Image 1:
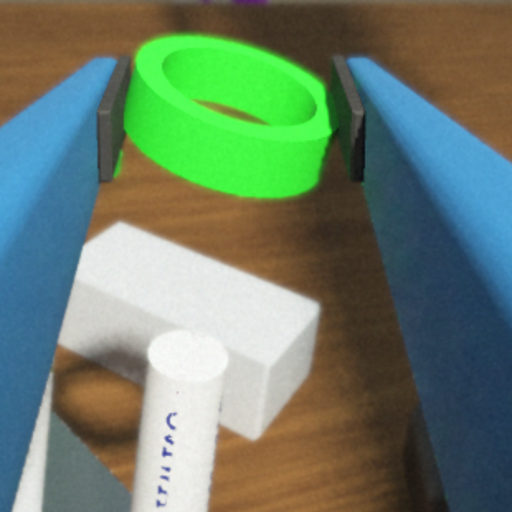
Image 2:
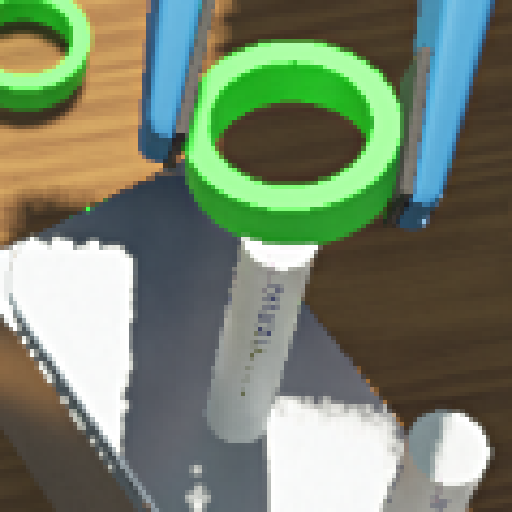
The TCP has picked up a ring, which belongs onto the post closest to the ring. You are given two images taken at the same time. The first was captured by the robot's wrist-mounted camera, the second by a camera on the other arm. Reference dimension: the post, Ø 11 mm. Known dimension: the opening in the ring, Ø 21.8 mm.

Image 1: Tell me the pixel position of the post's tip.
[188, 355]
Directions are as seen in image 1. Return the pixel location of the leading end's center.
[222, 138]
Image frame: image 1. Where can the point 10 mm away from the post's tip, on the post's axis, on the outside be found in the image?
[196, 290]
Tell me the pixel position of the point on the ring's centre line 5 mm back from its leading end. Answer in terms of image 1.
[232, 106]
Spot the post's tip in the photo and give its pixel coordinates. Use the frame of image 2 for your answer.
[280, 236]
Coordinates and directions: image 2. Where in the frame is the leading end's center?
[291, 162]
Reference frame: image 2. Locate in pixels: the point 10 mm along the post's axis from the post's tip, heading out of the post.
[288, 199]
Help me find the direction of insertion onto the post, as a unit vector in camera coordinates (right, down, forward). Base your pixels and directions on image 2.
[-0.02, 0.61, 0.79]
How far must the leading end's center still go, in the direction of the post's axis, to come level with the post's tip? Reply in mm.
29.3 mm
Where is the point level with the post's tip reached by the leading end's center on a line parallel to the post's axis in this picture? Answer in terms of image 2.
[265, 273]
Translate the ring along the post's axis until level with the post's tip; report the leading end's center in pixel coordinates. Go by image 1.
[198, 326]
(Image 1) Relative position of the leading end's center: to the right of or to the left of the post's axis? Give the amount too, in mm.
0.9 mm right
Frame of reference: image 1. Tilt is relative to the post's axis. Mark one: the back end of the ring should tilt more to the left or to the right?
left
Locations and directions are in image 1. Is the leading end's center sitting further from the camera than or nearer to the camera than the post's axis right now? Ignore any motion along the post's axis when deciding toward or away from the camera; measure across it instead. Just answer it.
further
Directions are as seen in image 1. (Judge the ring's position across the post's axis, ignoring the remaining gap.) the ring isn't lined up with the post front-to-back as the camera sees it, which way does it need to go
forward, toward the camera
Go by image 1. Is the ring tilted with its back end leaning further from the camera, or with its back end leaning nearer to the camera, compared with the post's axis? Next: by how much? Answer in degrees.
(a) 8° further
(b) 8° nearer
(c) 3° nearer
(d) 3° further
c
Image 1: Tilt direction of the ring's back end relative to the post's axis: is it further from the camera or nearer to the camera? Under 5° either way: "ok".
ok
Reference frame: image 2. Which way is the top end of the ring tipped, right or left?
It's tipped left.
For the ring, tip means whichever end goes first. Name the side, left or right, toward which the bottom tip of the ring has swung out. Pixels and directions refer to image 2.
right
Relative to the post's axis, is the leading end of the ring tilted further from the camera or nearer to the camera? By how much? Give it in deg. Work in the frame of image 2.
3° nearer
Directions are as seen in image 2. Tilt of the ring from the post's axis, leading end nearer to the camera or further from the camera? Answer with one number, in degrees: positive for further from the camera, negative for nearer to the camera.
-3
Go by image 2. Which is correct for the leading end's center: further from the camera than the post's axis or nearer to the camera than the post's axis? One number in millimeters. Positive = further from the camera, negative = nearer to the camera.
-6.9
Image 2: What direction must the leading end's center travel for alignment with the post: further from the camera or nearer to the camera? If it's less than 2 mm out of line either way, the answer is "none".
further
